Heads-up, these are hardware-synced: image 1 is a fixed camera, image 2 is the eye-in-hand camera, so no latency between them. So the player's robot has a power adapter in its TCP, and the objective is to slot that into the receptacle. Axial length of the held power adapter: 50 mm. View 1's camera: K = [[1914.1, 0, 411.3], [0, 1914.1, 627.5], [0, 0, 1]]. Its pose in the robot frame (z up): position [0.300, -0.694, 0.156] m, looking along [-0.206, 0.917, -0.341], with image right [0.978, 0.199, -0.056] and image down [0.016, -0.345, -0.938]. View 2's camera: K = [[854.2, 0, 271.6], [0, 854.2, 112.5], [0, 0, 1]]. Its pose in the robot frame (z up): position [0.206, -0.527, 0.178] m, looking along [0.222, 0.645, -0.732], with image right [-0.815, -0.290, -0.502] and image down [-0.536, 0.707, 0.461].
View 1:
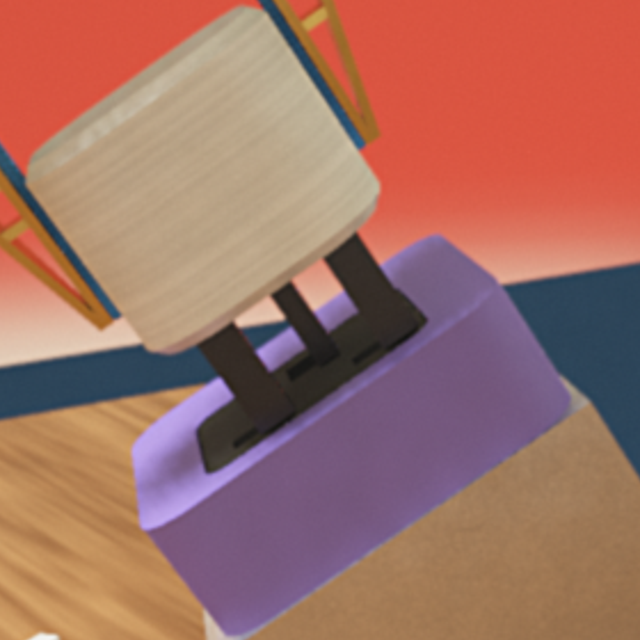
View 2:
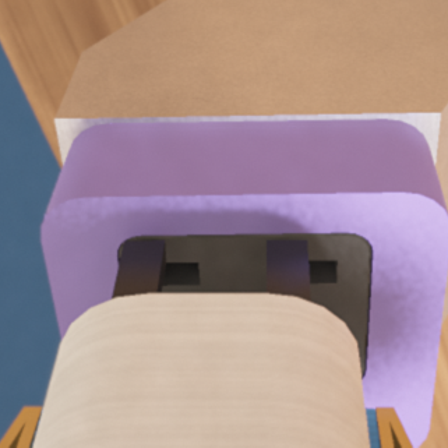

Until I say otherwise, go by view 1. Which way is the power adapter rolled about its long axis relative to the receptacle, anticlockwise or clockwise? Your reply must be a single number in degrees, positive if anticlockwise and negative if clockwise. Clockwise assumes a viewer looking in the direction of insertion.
-1
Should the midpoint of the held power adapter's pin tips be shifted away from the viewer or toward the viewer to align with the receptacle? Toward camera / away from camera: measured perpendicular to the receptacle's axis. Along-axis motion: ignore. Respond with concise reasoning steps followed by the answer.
View 1: tip at (333, 366), receptacle at (306, 377)
View 2: tip at (218, 292), receptacle at (247, 316)
Let g be the gap along the axis, d the offset away from view 1's camera, and s the offset to the right in view 1
s ≈ 4.5 mm
In view 1 it looks -1.1 mm out along the axis: 0.97 g + 0.23 d = -1.1
In view 2 it looks -3.6 mm out along the axis: 0.71 g + 0.7 d + 0.06 s = -3.6
Solving: g = 0.2 mm, d = -5.8 mm
Final answer: away
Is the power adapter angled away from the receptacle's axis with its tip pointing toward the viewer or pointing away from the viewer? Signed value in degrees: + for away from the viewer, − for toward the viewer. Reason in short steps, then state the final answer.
If it were straight, the power adapter would be seen about 76° from end-on
It's seen about 77° from end-on
Its rear end leans 77 - 76 = 1° away from the viewer, so its tip points toward the viewer
Final answer: -1
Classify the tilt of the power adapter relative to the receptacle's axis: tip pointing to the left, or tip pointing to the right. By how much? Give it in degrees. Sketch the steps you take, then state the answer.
Tip at (333, 366)
50 mm back along its center line: (137, 85)
If it were straight, that would be at (138, 84)
The difference has a component of 1.5 px to the left
At about 6.99 px/mm, that's 1.5 / 6.99 = 0.2 mm
Its rear end leans asin(0.2 / 50) = 0° that way
Final answer: 0°
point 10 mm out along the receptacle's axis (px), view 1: (269, 325)
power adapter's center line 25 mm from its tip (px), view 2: (209, 421)
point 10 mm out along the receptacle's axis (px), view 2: (246, 363)
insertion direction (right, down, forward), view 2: [0.00, -0.52, 0.85]
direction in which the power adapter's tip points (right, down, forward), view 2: [0.00, -0.53, 0.85]
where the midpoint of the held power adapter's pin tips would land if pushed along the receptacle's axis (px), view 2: (218, 291)
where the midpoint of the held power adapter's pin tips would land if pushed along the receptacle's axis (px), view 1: (334, 368)
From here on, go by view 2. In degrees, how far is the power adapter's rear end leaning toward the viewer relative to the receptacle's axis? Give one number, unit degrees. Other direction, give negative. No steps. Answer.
0
